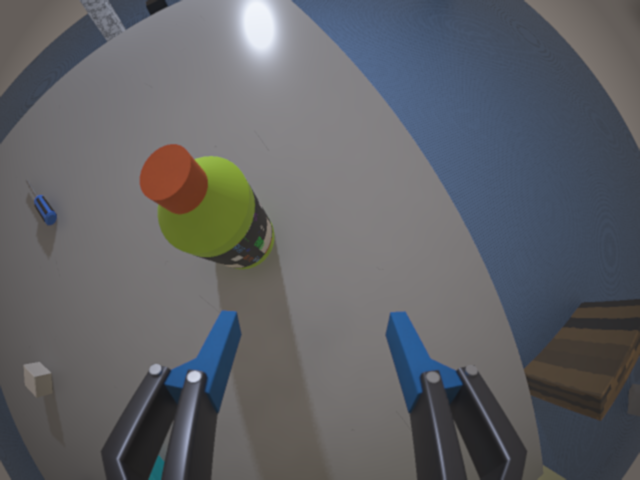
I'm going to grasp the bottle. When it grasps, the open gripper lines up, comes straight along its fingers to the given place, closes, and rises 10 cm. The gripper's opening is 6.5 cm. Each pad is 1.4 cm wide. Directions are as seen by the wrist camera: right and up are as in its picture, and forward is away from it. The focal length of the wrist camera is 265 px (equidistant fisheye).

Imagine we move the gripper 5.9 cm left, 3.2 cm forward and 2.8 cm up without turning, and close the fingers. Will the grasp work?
No
